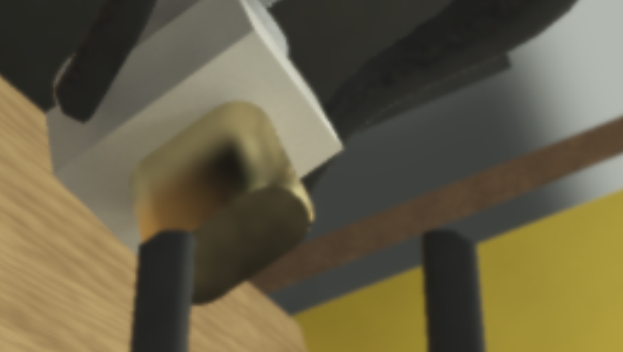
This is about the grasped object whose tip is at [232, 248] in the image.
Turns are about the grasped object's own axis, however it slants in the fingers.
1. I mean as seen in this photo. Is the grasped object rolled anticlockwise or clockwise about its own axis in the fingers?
clockwise

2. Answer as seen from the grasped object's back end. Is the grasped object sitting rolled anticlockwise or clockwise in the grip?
anticlockwise

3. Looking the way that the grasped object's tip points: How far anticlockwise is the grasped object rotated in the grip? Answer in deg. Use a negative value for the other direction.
22.8
